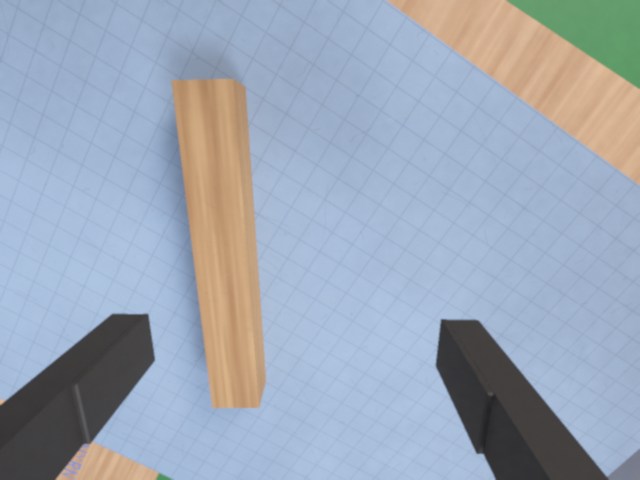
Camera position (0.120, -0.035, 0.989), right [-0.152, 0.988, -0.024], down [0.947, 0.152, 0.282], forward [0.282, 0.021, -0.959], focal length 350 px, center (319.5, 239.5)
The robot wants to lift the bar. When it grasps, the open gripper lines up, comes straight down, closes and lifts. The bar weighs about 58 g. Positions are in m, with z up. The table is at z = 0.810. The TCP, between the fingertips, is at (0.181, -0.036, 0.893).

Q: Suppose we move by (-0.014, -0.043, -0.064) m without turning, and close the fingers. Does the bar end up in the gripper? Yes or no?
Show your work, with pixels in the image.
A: Open fingertips: (127, 224) and (315, 226)
Their height above the table: 0.020 m
Way in: clear.
The fingers overlap it by 0.003 m from their tips.
Width at the pads: 0.025 m
Once gripped, the pads press on it head-on.
Weight: about 58 g
Center of mass: (227, 258), 0.020 m horizontally from the middle of where it's gripped
The pads can hold that.
Answer: Yes

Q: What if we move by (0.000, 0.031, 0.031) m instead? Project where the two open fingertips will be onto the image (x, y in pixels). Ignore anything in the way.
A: (223, 428) and (612, 438)
